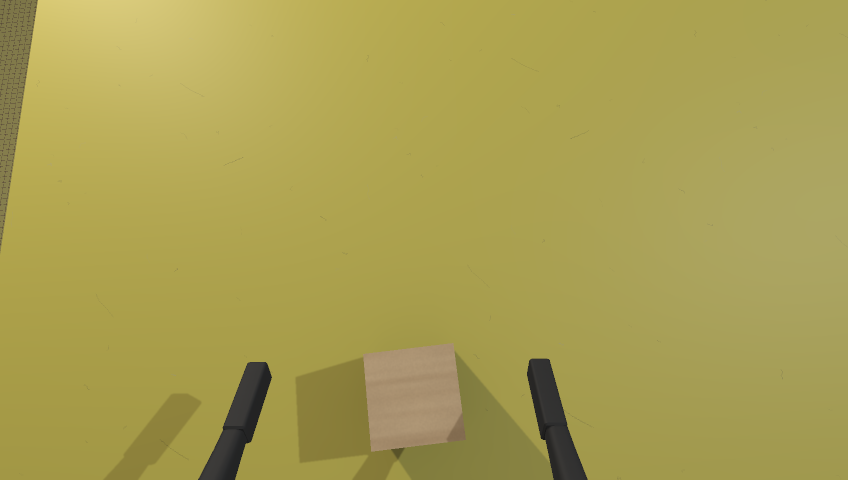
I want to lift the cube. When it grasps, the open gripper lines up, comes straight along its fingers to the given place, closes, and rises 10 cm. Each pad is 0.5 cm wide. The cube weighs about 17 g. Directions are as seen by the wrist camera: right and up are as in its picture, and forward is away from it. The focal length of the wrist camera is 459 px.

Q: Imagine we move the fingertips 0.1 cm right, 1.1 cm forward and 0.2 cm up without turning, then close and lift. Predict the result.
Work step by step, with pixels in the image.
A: Open fingertips: (285, 353) and (524, 350)
Their height above the table: 2.9 cm
Way in: clear.
The fingers overlap it by 0.5 cm from their tips.
Width at the pads: 3.0 cm
Once gripped, the pads press on it about 5° from head-on.
Weight: about 17 g
Center of mass: (414, 392)
The pads can hold that.
Answer: It's held firmly, and lifts cleanly.

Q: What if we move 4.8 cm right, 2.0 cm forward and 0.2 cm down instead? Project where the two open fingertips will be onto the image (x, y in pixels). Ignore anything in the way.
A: (423, 359) and (649, 356)

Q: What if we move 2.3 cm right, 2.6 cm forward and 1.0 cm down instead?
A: (355, 375) and (573, 372)
